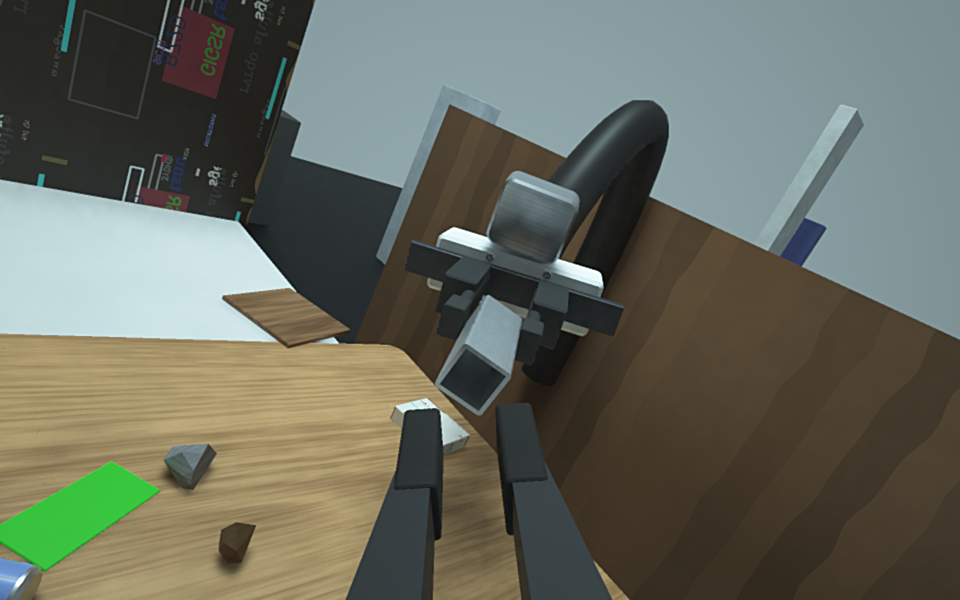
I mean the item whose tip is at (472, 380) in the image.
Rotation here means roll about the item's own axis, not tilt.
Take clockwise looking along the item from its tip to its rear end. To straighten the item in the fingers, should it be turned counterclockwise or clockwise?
Counterclockwise
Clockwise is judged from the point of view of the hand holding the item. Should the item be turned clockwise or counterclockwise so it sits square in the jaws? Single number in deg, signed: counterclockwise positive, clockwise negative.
-19.1
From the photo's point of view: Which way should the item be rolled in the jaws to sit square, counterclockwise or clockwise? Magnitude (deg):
Counterclockwise, 19.1°
